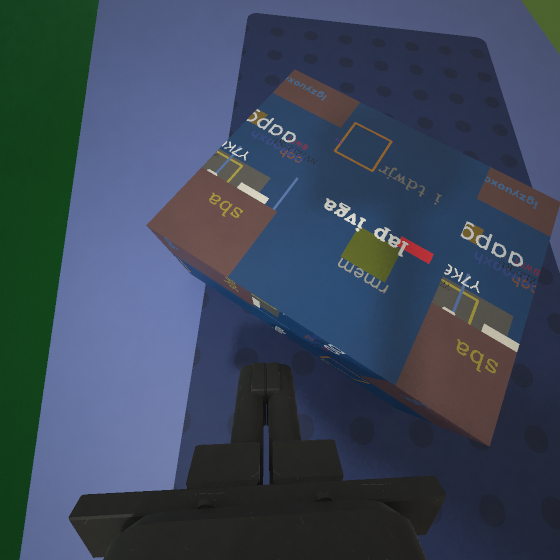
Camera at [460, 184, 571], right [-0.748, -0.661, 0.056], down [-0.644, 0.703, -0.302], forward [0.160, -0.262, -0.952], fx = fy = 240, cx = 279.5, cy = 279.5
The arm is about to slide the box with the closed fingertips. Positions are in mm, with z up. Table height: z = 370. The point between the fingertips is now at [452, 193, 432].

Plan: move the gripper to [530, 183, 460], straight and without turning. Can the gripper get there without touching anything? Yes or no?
Yes

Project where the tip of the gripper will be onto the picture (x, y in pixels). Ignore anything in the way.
[162, 256]

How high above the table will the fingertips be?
90 mm

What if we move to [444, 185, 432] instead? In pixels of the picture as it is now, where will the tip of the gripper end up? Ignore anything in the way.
[286, 377]

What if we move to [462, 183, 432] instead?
[265, 352]

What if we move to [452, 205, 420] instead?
[251, 395]

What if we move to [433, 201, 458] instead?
[287, 433]
